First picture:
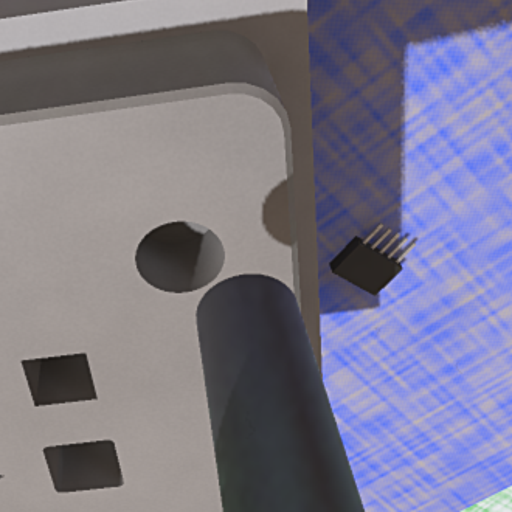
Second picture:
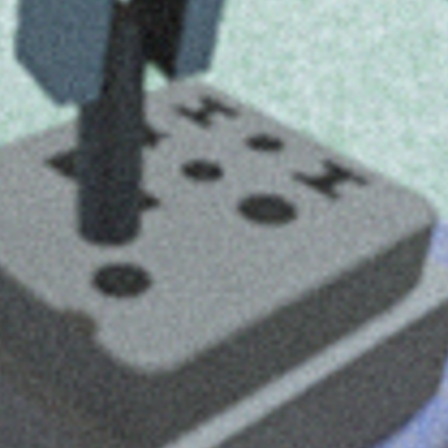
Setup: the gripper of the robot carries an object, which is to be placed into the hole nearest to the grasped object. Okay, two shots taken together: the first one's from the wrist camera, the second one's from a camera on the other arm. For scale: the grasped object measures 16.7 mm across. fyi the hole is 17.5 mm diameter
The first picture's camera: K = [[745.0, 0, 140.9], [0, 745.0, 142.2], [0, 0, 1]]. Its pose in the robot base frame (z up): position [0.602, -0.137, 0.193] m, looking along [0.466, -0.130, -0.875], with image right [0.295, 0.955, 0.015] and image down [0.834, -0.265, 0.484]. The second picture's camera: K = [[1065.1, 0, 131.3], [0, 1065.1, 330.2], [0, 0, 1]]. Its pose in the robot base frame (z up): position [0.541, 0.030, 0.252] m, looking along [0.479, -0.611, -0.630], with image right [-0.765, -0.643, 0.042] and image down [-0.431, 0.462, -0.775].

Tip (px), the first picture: [246, 314]
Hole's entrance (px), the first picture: [180, 258]
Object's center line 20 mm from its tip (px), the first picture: [269, 412]
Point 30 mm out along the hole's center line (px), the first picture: [191, 374]
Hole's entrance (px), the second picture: [121, 280]
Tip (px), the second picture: [108, 229]
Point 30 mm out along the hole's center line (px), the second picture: [125, 187]
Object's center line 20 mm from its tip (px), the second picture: [110, 161]
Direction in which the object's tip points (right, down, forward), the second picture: [-0.03, 0.77, 0.64]
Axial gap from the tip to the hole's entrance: 24.0 mm
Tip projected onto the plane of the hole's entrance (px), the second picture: [106, 304]
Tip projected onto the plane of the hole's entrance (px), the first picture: [229, 227]
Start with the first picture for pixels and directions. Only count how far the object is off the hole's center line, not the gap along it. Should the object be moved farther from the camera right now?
Yes
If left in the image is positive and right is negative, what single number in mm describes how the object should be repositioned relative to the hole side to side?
+10.2 mm
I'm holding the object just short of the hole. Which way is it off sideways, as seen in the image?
Right.
